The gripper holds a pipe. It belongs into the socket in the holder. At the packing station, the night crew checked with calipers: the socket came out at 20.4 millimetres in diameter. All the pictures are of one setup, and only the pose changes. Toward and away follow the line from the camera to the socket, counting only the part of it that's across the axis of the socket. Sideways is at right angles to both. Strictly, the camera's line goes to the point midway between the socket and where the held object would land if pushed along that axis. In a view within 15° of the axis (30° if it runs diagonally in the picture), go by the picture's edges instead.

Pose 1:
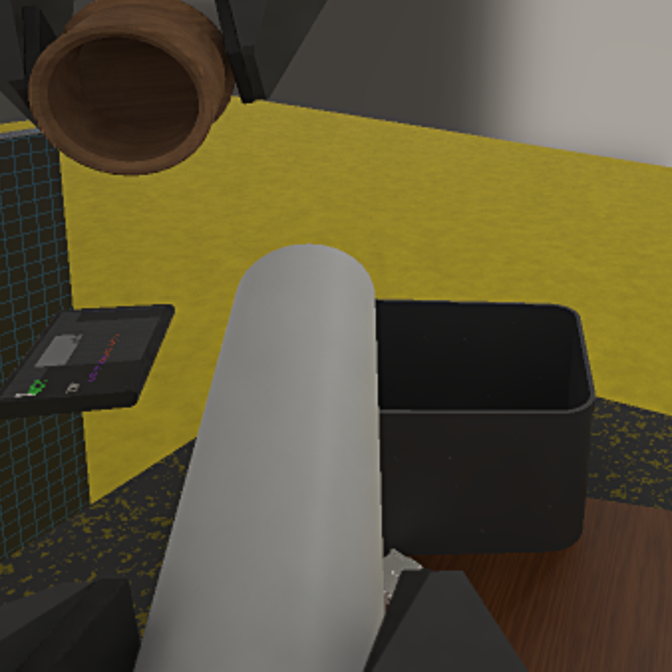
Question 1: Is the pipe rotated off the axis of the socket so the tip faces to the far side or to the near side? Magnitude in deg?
near side, 3°

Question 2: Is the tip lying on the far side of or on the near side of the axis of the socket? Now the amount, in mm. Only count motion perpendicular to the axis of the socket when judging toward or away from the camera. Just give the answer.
far side, 13 mm

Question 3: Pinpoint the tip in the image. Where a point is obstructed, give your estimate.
[307, 301]

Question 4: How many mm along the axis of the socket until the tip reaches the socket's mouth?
30 mm

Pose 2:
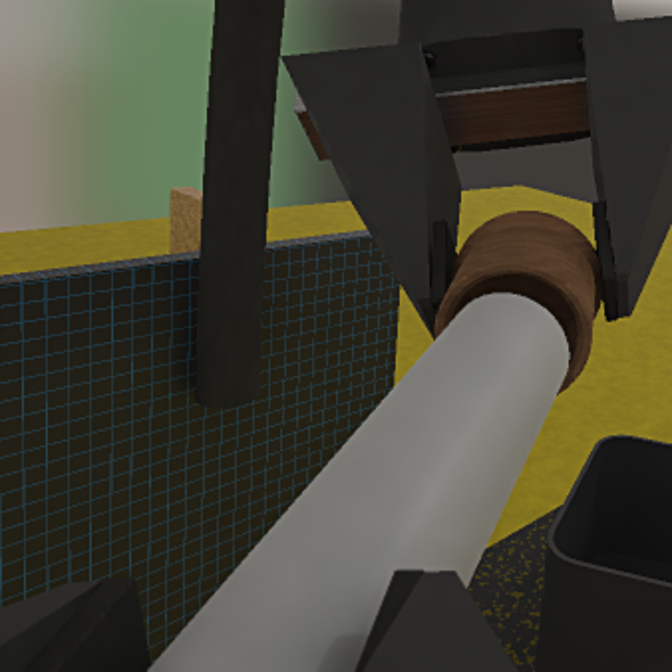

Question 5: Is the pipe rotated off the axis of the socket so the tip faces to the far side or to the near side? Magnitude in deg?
near side, 3°

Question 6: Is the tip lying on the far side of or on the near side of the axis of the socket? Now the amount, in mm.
0 mm

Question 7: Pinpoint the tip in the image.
[508, 350]

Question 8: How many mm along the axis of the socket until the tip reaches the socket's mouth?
5 mm

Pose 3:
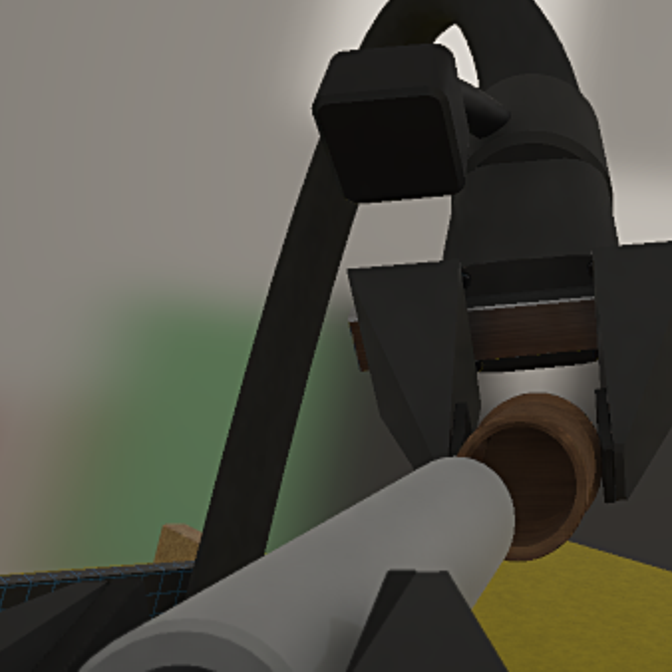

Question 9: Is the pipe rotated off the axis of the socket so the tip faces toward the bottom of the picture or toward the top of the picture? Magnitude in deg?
down, 2°

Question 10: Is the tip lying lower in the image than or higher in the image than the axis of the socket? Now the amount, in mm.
lower, 1 mm

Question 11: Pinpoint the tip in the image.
[452, 522]

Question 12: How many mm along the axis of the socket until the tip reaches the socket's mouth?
Unclear from nearly end-on: probably 9 to 25 mm. A look from the side would settle it.

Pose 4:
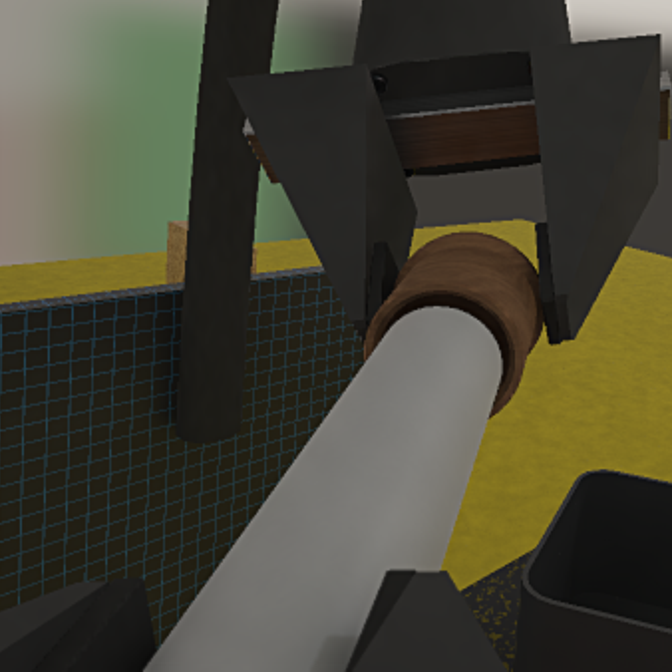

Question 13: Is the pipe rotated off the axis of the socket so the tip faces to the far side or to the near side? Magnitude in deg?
0°

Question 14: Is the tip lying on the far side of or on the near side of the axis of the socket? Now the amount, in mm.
0 mm

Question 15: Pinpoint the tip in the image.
[440, 364]

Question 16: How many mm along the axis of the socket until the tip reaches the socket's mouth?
2 mm

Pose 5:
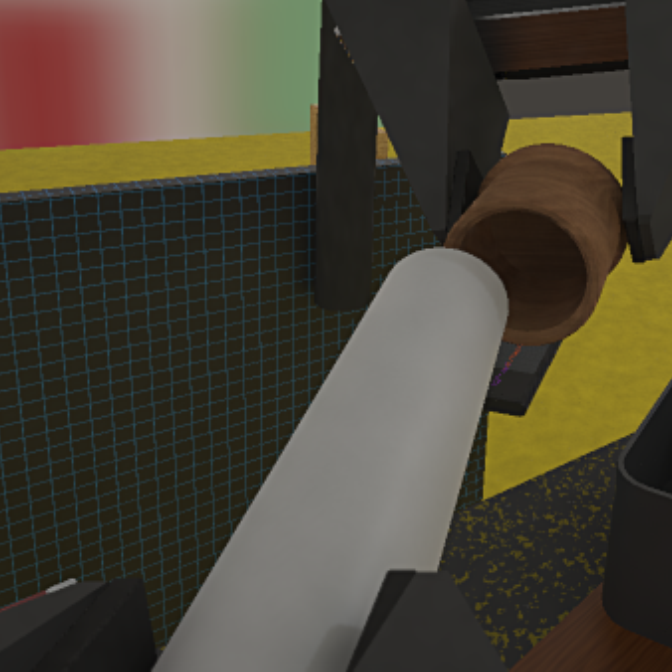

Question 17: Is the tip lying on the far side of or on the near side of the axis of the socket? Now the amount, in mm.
far side, 8 mm

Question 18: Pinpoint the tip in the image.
[445, 303]

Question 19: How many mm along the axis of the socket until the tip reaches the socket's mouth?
4 mm

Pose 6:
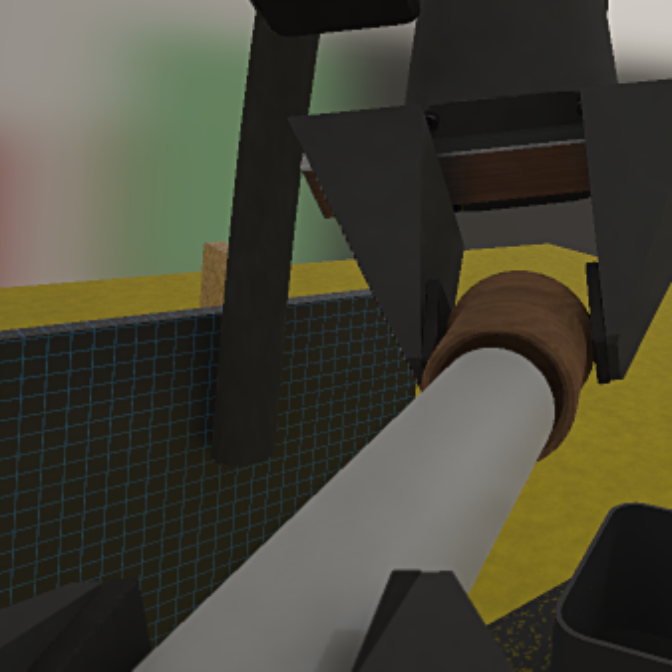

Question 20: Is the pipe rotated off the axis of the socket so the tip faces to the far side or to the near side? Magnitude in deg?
far side, 2°

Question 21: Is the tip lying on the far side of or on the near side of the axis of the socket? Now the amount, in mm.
0 mm

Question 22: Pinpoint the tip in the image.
[494, 407]

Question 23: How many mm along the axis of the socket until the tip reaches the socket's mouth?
3 mm

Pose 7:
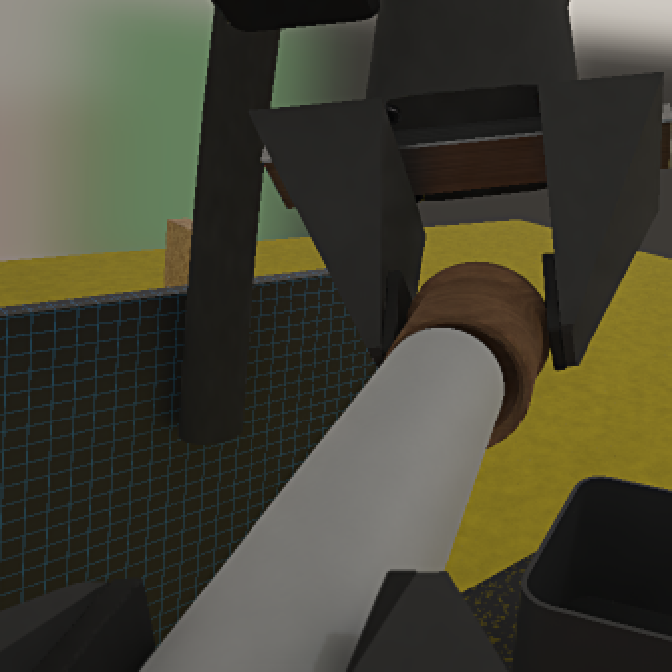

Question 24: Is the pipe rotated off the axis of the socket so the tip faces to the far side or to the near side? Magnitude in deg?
far side, 3°

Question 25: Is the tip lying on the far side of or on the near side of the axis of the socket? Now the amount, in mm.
near side, 4 mm

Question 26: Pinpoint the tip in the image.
[442, 386]

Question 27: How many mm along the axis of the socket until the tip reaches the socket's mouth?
8 mm

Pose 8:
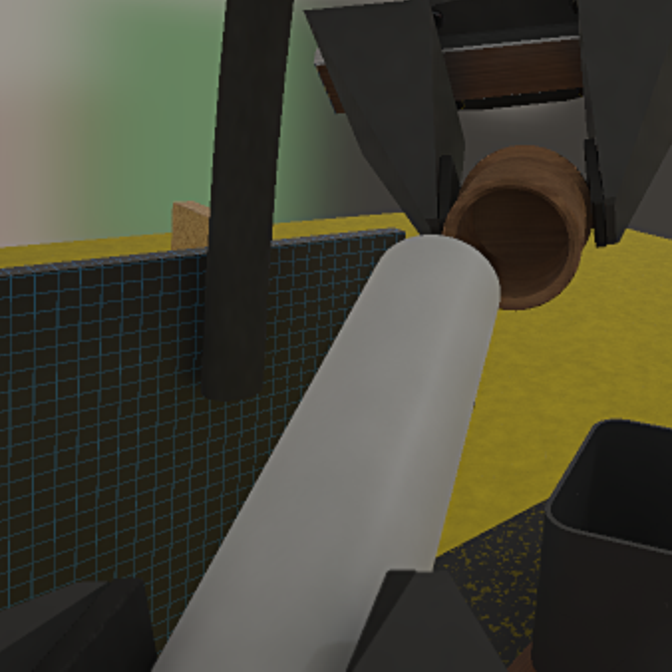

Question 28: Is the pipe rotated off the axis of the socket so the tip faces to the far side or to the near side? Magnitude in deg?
near side, 10°

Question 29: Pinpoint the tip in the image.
[436, 290]

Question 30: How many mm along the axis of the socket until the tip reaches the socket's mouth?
23 mm
